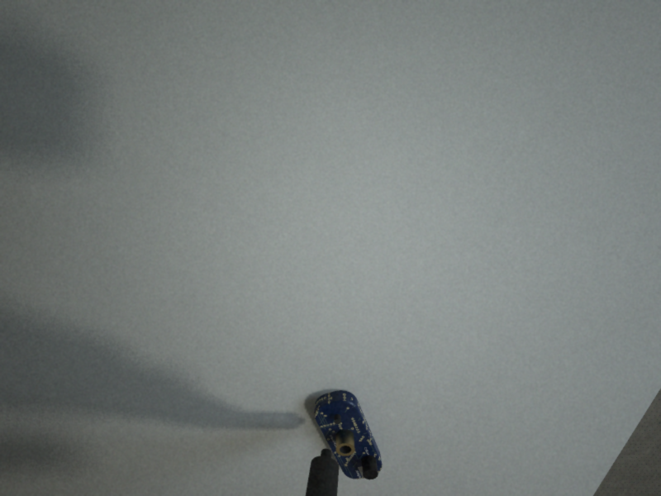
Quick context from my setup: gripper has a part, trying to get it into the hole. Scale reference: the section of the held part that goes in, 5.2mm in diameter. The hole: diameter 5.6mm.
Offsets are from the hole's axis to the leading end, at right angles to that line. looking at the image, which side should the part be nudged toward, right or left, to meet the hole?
right

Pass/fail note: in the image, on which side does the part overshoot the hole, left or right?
Left

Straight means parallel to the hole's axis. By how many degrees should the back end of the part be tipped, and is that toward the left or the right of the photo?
7°, toward the right.

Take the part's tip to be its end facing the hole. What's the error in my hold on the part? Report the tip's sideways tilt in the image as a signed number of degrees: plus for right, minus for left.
7°

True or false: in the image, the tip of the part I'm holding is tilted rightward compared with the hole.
True
